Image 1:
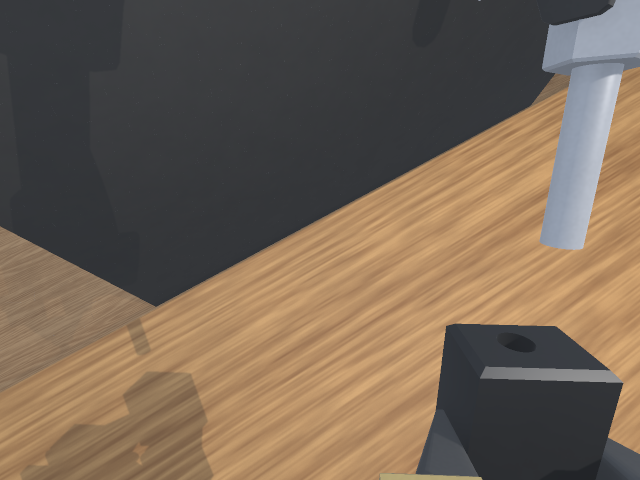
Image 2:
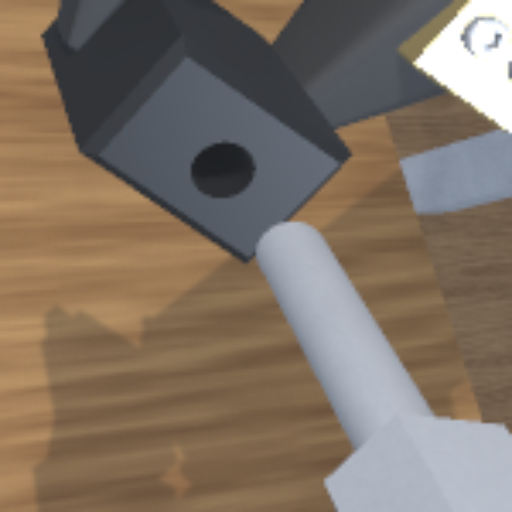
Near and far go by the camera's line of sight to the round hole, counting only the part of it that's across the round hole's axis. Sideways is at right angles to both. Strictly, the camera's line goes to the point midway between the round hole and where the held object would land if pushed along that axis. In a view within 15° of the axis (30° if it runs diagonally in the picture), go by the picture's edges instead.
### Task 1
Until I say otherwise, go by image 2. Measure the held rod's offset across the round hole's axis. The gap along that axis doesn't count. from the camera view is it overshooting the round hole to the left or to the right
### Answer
to the right
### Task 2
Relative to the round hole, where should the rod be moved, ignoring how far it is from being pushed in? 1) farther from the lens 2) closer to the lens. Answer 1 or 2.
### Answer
1
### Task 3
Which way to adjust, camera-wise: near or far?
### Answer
Far.
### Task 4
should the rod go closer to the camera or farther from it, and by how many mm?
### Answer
farther from the camera, 4.1 mm
